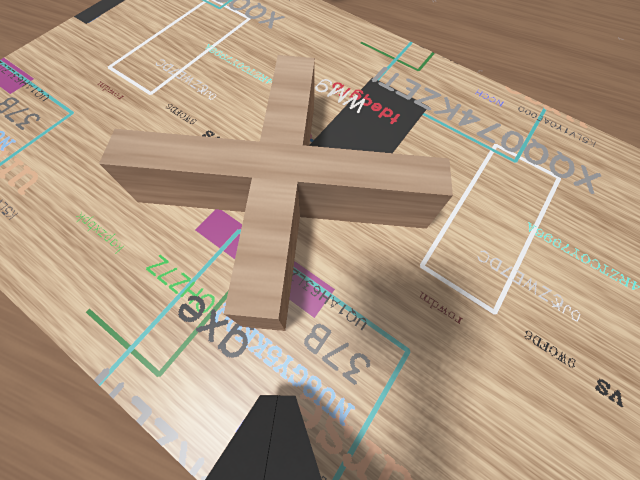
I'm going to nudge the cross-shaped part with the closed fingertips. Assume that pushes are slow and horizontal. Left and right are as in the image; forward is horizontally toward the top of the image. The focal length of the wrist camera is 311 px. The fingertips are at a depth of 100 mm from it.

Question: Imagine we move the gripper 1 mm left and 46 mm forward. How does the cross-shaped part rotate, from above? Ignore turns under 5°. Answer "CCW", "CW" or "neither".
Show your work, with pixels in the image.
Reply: The push goes from (278, 406) to (283, 269).
In the image, it goes mostly up.
The center of mass is at (281, 182). Projected to the push's height, it's at (282, 187).
The push's line passes through the center of mass.
Pushing up, through the center of mass, slides it with almost no turn.
Answer: neither

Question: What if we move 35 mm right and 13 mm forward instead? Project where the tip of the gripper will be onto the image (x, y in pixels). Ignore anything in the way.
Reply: (383, 362)

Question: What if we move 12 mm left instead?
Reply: (242, 406)

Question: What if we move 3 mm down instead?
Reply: (279, 405)
